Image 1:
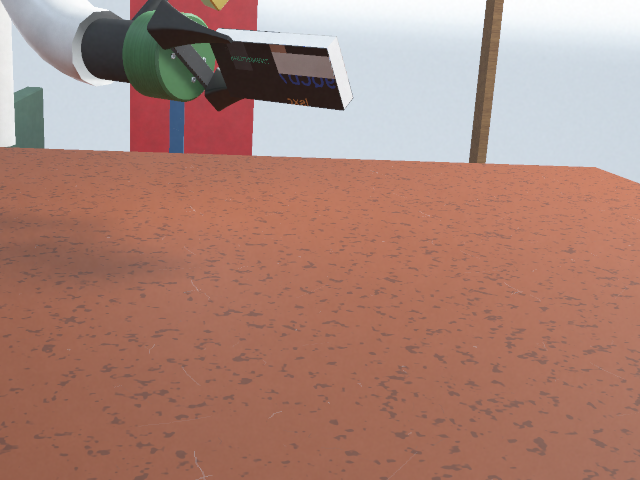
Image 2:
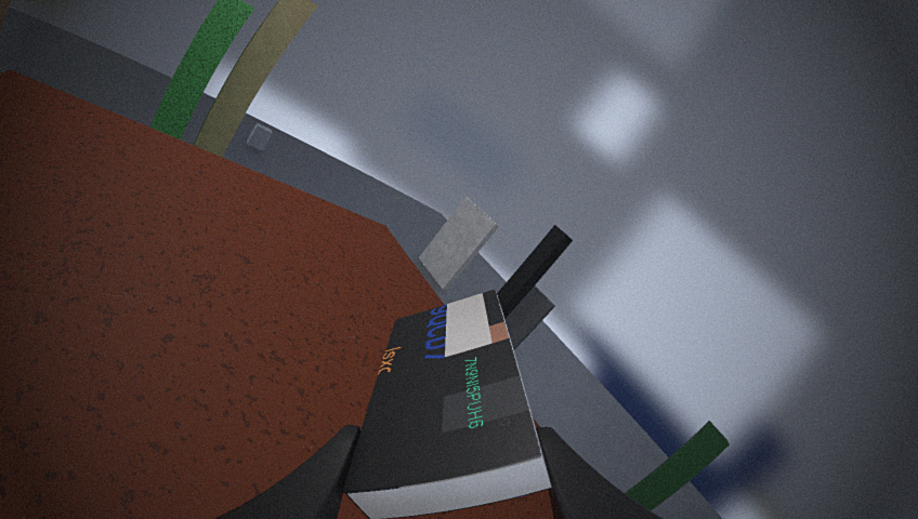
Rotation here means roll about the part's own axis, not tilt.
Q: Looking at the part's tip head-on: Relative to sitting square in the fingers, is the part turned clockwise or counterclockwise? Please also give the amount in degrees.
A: Clockwise, 19 degrees
